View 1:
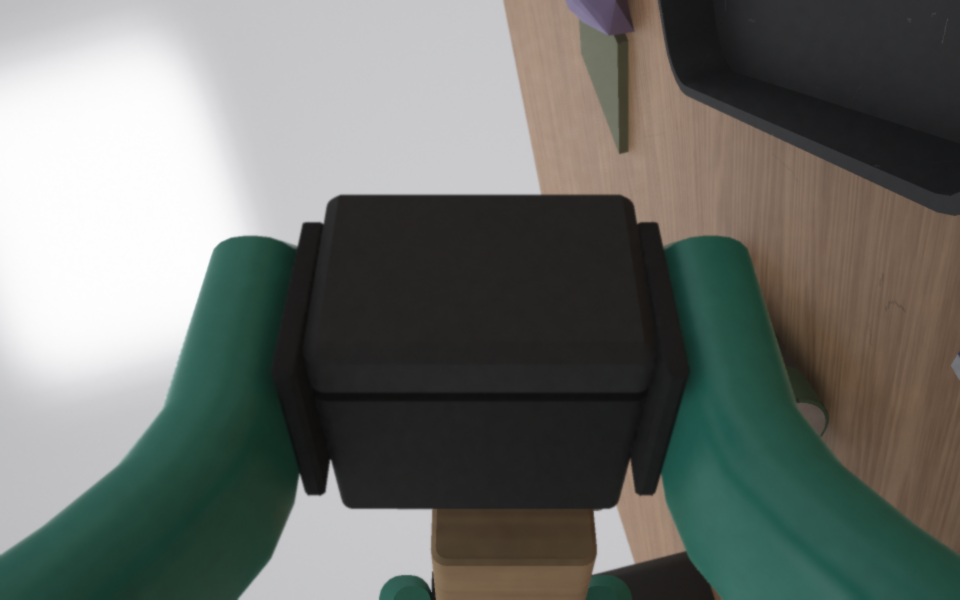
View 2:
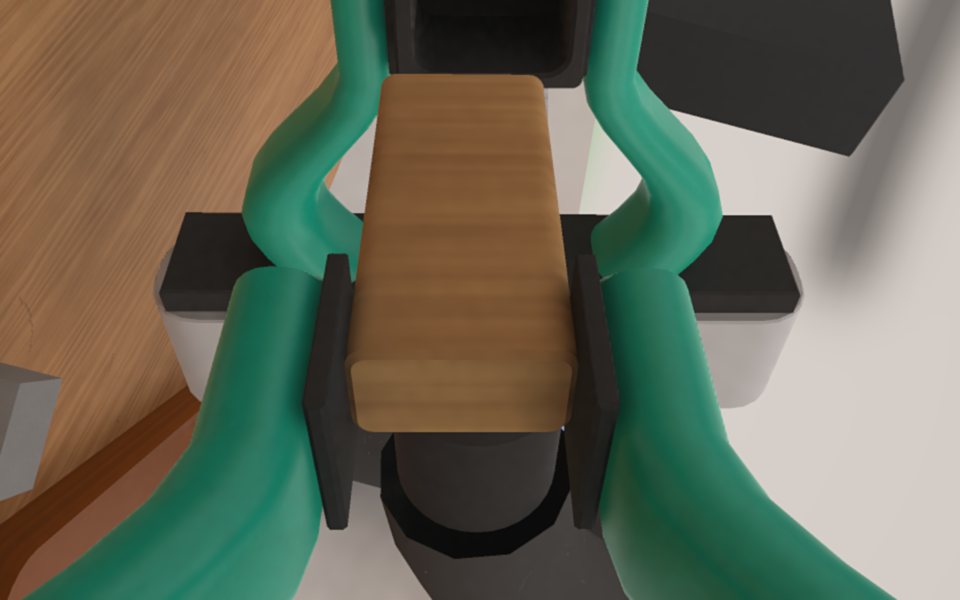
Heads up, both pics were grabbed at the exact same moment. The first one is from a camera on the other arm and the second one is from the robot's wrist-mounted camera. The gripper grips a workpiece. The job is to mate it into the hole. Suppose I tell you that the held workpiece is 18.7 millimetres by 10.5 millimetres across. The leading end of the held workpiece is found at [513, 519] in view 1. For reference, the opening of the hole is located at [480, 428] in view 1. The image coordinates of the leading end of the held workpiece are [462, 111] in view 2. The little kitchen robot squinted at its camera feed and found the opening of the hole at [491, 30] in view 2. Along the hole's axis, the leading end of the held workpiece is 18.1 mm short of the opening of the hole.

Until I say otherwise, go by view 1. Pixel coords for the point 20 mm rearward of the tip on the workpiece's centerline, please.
[508, 587]
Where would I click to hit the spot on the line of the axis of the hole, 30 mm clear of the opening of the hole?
[480, 554]
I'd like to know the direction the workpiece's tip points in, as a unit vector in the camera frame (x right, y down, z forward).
[0.00, -0.65, -0.76]
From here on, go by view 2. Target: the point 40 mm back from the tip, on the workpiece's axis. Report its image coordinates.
[461, 369]
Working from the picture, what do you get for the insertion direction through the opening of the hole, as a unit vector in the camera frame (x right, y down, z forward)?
[-0.01, -0.70, 0.72]
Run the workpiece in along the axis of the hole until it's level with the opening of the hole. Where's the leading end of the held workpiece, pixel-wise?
[462, 37]
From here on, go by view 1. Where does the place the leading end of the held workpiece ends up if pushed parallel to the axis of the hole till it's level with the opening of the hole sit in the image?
[518, 437]
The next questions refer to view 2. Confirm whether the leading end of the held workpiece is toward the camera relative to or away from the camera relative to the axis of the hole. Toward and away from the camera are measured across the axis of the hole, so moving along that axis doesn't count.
Away
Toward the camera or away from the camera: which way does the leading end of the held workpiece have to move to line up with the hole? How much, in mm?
Toward, 0.8 mm
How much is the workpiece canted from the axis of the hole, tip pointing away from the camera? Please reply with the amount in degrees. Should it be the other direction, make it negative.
0
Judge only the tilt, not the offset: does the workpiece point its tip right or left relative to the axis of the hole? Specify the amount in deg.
0°
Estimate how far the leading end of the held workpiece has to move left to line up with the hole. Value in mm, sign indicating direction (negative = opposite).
-3.8
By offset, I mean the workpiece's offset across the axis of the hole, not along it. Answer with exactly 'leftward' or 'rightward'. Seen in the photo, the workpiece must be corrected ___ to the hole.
rightward
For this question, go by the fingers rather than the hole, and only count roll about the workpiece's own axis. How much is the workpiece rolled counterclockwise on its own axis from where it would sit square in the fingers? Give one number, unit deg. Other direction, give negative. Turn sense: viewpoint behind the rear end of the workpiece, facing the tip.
0
